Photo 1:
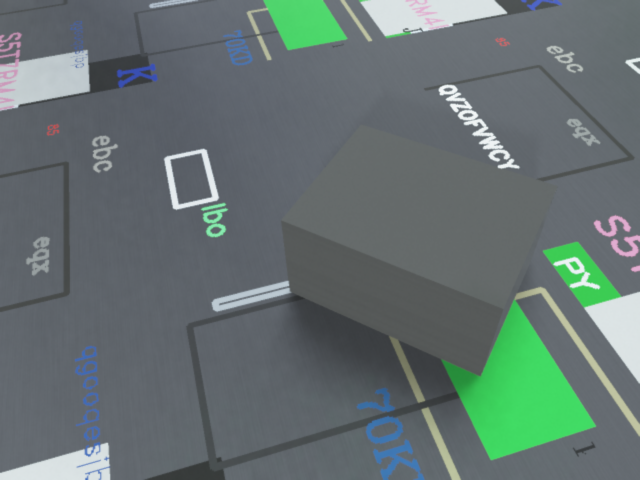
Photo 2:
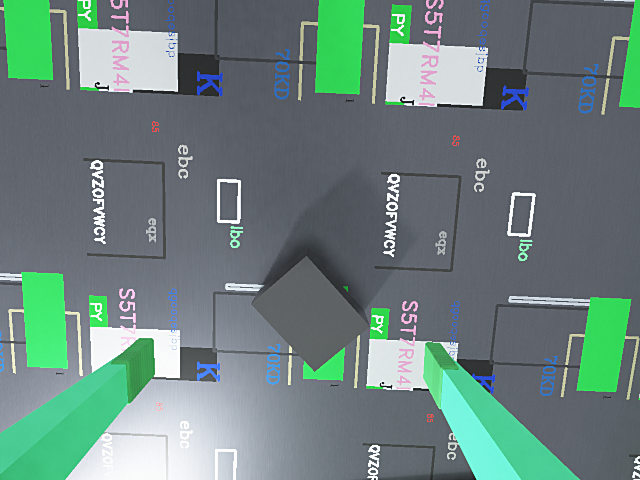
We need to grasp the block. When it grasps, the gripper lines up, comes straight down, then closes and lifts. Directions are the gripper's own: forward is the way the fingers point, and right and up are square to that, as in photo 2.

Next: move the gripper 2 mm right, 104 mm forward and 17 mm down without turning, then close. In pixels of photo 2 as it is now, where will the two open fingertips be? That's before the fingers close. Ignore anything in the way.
(228, 308) and (381, 310)

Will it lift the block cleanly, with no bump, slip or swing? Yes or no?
Yes

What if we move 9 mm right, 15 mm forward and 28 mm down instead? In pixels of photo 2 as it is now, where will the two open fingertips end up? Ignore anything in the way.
(195, 406) and (432, 410)

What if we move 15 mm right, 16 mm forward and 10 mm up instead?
(208, 315) and (452, 319)

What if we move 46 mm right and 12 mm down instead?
(285, 389) and (550, 393)

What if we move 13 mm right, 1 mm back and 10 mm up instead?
(191, 331) and (464, 335)
